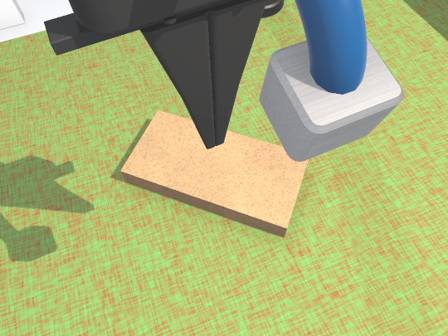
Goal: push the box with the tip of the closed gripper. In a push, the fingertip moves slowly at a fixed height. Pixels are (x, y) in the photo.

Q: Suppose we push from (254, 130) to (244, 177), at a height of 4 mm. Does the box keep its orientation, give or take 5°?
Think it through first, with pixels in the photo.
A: In the photo, it goes mostly down.
The center of mass is at (216, 168).
The push's line passes right of the center of mass.
Pushing down, right of the center of mass, turns it clockwise.
Answer: No
